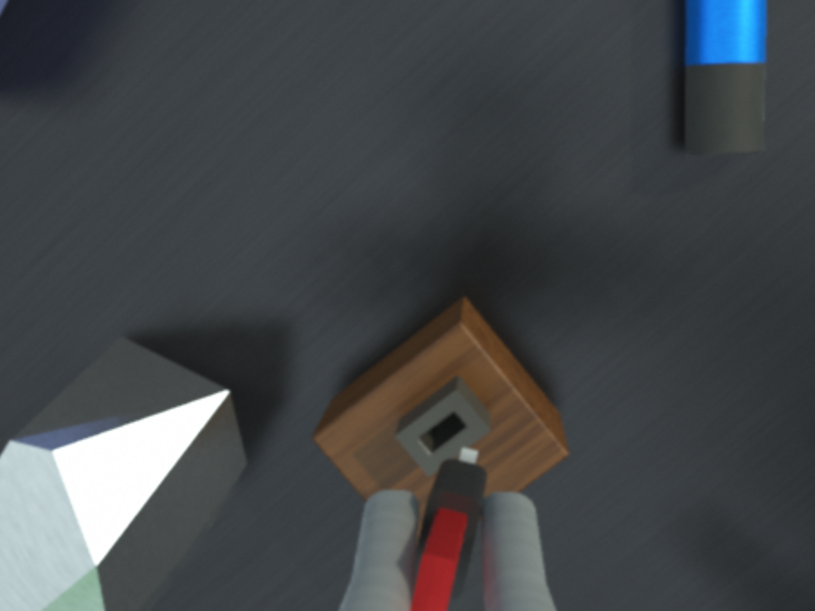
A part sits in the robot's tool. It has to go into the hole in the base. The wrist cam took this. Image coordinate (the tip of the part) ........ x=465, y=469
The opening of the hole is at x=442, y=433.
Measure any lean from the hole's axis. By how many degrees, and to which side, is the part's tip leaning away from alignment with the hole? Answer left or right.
4.0 degrees, right
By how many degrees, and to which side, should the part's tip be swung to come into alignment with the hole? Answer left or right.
4.0 degrees, left
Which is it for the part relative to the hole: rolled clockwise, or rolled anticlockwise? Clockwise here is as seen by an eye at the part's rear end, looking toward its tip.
anticlockwise
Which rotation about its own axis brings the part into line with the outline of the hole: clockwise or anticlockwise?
clockwise
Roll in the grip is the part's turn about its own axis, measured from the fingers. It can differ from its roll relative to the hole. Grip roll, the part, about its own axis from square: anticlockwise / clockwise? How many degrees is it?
clockwise, 11.1°
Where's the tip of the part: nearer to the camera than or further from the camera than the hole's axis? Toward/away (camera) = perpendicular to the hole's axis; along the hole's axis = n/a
further
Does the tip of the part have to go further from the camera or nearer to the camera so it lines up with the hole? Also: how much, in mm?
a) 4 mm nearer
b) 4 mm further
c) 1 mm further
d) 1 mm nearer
d
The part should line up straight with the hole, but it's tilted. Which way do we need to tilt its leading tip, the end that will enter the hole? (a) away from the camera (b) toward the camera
b
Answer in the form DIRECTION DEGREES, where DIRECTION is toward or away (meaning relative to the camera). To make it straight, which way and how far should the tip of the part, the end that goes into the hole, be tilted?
toward 3.8
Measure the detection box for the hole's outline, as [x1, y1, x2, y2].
[418, 412, 466, 454]
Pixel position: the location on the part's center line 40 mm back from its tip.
x=435, y=579
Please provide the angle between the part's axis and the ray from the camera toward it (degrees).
19.1°
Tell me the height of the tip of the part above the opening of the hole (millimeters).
11 mm
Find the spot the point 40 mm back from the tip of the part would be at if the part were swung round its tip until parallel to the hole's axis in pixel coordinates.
x=457, y=603
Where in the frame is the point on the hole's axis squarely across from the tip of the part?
x=439, y=458
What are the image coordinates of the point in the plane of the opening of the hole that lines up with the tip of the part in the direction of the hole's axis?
x=467, y=443
